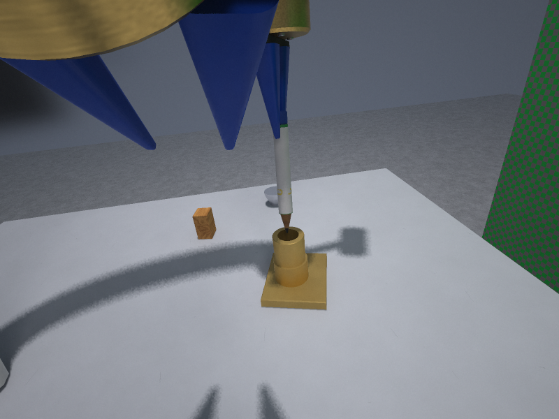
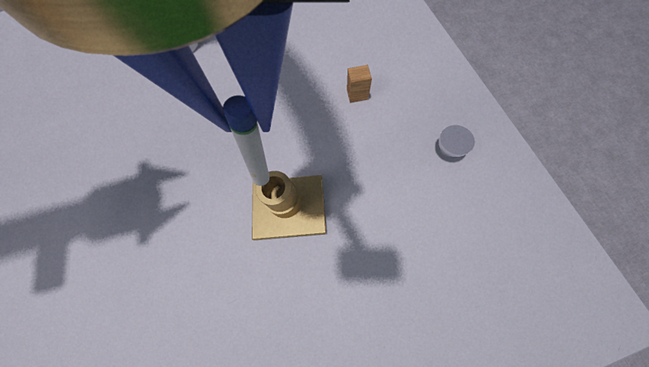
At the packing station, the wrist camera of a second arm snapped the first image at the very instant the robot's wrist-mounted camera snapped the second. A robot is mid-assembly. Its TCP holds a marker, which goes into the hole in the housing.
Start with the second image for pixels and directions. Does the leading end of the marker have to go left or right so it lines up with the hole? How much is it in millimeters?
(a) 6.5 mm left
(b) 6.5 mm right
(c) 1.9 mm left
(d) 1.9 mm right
b
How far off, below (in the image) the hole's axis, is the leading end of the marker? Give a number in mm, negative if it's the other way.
0.9
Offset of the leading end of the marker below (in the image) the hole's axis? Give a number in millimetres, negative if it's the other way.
0.9
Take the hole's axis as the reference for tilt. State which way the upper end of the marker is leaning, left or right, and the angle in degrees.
Right, 10.5 degrees
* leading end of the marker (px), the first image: [287, 232]
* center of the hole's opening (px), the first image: [288, 234]
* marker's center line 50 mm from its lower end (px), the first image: [283, 181]
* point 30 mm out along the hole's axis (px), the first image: [285, 208]
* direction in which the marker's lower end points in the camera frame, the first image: [0.07, 0.95, 0.31]
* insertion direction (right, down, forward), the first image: [0.09, 0.88, 0.47]
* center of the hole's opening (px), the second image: [273, 187]
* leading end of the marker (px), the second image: [263, 186]
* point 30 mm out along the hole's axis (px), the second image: [263, 175]
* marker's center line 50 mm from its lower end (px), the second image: [256, 162]
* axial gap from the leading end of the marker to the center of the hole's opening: 6.8 mm
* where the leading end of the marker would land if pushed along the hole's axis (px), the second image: [265, 188]
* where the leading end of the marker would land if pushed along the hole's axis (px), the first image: [287, 238]
